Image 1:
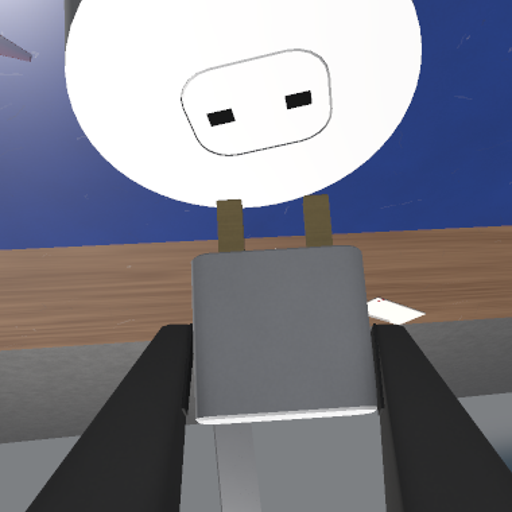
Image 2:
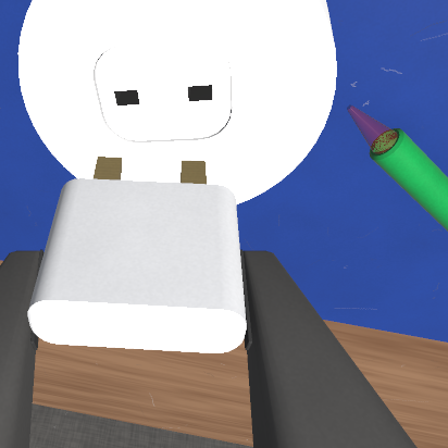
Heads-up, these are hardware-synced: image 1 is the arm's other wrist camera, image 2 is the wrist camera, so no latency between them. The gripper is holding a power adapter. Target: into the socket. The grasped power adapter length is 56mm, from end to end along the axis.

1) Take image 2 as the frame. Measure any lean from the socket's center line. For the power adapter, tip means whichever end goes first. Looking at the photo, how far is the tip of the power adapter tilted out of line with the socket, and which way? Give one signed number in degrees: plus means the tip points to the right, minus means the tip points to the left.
-3.0°

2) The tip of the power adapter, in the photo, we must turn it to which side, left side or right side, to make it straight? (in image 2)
right

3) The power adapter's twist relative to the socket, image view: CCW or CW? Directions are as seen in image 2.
CW

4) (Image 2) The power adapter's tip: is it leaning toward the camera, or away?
away

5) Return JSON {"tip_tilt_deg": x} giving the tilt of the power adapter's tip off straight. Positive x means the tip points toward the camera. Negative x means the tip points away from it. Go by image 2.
{"tip_tilt_deg": -4.8}

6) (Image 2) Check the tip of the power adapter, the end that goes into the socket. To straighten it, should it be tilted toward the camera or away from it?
Toward the camera

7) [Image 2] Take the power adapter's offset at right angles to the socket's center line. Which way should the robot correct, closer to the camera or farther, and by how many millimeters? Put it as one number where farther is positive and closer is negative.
-1.3 mm

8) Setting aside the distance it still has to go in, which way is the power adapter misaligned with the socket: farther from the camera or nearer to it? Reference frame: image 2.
Farther
